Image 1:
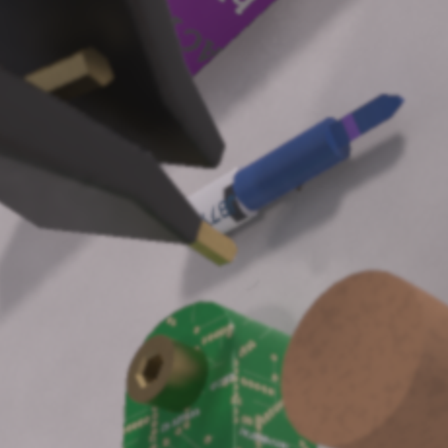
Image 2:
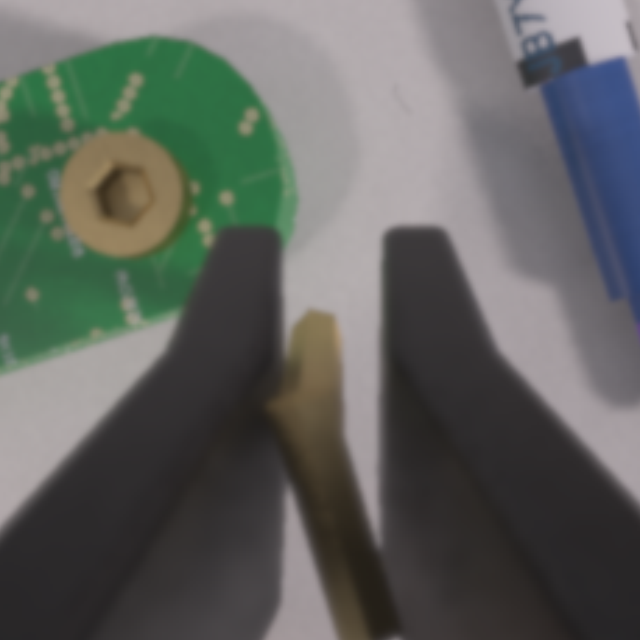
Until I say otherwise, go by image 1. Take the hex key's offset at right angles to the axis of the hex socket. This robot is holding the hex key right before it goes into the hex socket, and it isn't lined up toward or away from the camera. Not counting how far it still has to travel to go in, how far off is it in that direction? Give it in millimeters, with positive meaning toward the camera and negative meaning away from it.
+5.4 mm
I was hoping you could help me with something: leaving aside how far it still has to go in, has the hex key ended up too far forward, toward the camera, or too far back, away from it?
forward
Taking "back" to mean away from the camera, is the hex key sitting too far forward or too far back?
too far forward
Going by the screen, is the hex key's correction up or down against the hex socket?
The correction is down on the screen.
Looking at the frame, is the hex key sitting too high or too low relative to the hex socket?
Too high
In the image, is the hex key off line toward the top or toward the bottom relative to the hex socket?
Toward the top
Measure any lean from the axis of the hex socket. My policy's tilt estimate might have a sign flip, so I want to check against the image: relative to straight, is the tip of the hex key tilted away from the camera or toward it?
The tip is tilted away from the camera.
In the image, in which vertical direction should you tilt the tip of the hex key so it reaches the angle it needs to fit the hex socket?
Up
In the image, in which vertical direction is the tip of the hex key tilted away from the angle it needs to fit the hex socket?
Down
